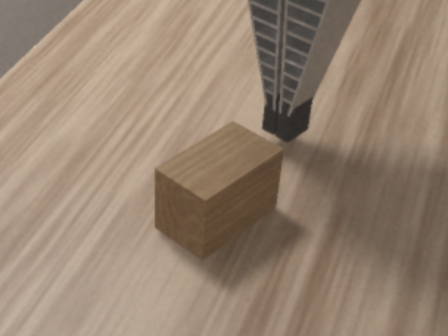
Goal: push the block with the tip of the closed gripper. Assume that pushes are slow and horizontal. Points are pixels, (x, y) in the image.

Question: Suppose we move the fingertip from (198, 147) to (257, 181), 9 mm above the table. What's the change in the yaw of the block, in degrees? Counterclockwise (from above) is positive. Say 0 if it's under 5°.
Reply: -42
